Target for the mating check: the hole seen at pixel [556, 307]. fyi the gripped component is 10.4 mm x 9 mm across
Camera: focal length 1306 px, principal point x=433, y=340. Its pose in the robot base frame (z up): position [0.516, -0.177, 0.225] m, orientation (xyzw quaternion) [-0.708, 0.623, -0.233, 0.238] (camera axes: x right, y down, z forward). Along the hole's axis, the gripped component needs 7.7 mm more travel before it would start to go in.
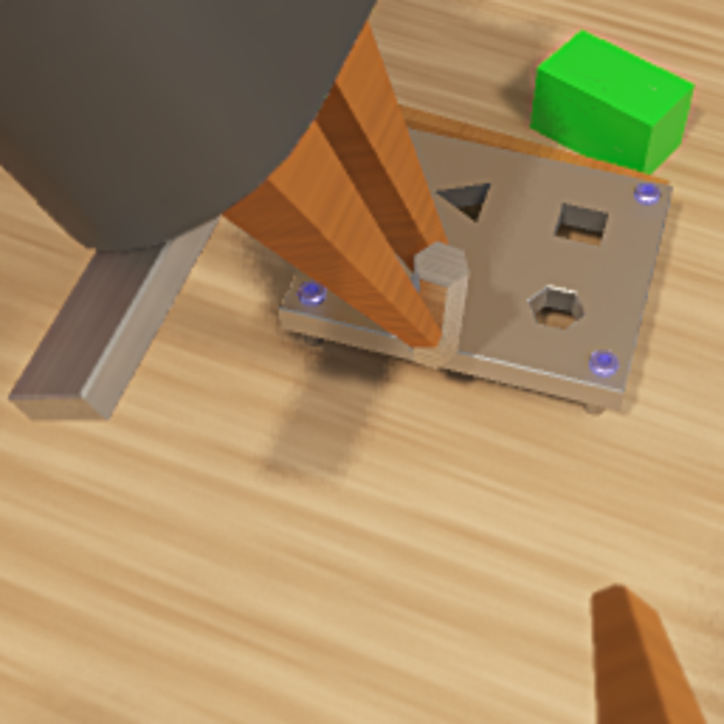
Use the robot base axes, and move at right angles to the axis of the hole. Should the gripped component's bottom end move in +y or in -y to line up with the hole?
-y
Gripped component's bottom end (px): x=432, y=347
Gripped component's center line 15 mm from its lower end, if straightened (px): x=434, y=298
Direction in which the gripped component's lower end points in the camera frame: [-0.06, 0.53, 0.85]

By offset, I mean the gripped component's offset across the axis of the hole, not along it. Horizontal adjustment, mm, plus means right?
25 mm

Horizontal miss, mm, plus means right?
-25 mm

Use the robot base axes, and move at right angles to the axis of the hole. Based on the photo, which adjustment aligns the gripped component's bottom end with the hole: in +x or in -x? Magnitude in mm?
21 mm +x

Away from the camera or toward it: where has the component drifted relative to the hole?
Toward it

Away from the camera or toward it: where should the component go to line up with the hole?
Away from it

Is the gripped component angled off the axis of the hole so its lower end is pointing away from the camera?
Yes

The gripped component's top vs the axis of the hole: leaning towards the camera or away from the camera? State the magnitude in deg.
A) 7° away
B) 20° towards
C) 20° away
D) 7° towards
D

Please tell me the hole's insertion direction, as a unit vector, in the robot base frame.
[0.00, 0.00, -1.00]

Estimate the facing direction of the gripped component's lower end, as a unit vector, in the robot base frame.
[0.12, 0.04, -0.99]

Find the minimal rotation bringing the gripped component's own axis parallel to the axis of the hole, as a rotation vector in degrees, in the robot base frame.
[-3, 7, 0]
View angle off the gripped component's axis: 32°

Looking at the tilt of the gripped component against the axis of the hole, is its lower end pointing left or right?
Left
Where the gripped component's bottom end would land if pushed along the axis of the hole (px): x=430, y=370
